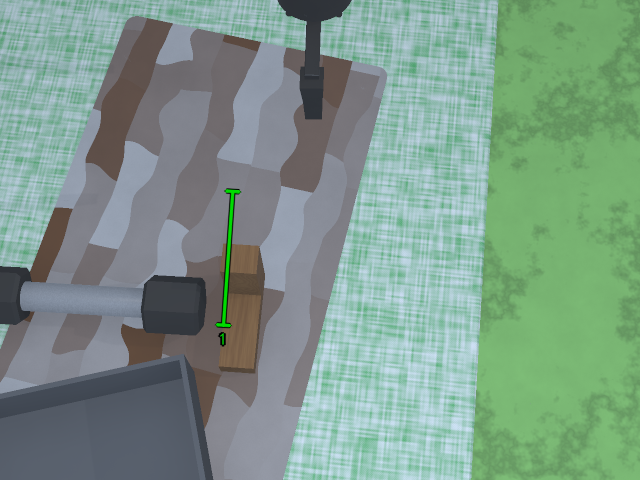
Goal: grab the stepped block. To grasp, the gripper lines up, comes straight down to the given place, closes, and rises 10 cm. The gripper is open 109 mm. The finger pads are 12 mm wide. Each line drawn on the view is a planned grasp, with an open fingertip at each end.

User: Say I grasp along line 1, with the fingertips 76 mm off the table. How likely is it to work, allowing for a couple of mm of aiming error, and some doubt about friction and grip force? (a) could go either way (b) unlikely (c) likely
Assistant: b
